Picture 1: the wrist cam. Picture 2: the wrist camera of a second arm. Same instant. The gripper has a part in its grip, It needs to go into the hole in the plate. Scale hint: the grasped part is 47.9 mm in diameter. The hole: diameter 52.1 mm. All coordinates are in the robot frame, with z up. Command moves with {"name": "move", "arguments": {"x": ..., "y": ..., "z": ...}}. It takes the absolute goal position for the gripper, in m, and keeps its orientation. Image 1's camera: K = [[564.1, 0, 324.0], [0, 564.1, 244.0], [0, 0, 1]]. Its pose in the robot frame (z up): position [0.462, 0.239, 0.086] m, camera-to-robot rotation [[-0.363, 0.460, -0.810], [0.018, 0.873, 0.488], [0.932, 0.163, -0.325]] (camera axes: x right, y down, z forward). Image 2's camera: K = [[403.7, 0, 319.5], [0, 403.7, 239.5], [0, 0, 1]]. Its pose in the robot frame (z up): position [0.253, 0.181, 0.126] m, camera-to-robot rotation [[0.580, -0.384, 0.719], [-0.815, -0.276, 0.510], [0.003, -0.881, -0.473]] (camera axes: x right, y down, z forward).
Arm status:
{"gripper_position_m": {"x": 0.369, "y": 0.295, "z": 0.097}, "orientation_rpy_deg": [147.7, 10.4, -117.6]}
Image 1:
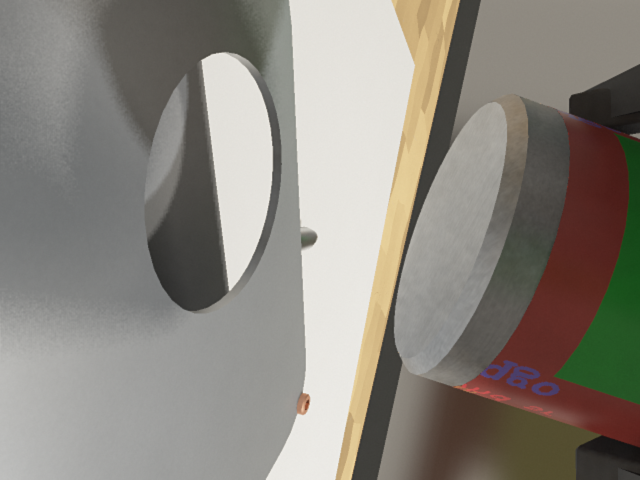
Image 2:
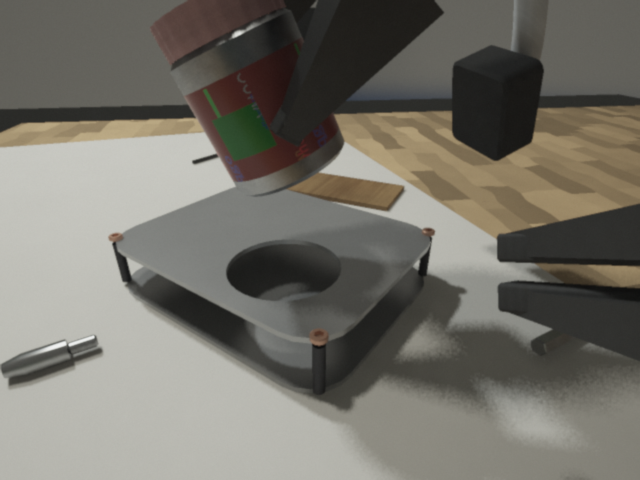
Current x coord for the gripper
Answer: 0.369 m
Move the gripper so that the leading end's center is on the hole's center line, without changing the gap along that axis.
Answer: {"name": "move", "arguments": {"x": 0.362, "y": 0.296, "z": 0.097}}
